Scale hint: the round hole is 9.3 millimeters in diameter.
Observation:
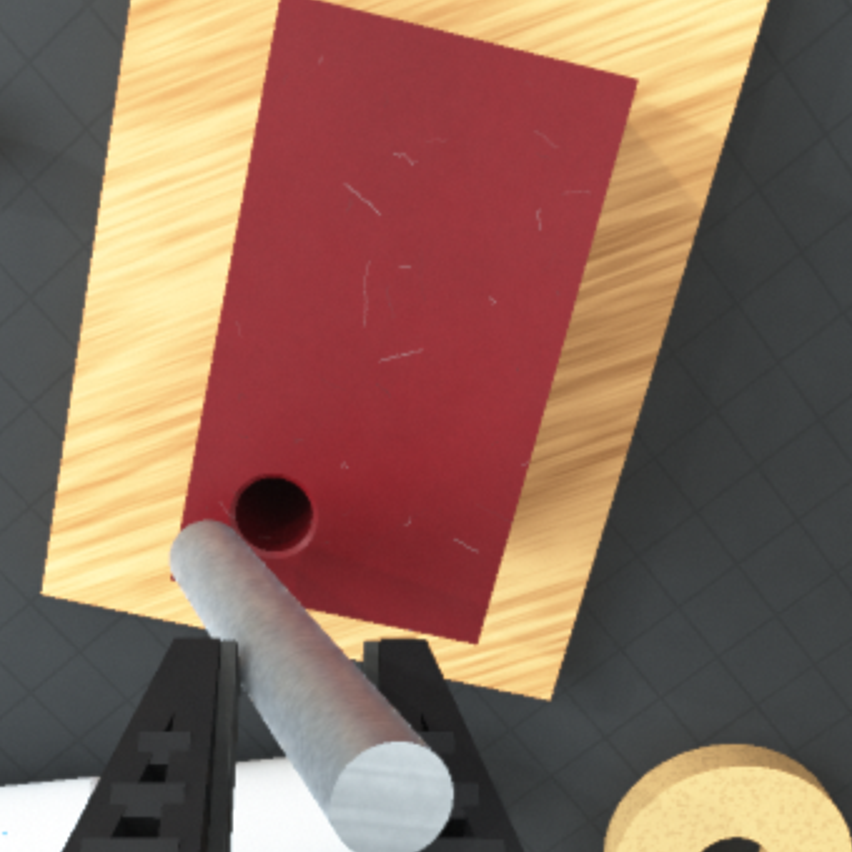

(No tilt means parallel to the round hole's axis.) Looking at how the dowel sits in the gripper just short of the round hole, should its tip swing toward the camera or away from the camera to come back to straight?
Its tip should swing 8° toward the camera.
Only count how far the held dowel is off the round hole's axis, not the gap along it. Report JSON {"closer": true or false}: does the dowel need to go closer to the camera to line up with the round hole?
{"closer": true}
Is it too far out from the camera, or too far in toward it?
Too far out from the camera, 4 mm.
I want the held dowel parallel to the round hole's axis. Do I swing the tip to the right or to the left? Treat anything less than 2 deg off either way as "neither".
Right
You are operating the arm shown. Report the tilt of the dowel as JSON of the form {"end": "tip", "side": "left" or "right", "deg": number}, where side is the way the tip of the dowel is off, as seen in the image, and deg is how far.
{"end": "tip", "side": "left", "deg": 13}
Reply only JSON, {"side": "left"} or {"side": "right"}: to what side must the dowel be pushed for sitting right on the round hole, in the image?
{"side": "right"}
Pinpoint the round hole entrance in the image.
(273, 516)
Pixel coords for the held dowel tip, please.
(207, 558)
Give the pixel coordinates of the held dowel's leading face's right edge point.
(244, 564)
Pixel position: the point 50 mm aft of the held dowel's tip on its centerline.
(310, 694)
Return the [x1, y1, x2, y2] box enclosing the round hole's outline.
[234, 478, 312, 553]
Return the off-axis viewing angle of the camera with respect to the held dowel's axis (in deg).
17 deg
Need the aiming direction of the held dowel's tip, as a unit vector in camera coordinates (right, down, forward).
[-0.25, -0.32, 0.91]
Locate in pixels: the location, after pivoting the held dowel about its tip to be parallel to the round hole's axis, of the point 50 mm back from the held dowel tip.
(157, 749)
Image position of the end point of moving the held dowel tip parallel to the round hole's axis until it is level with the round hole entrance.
(212, 539)
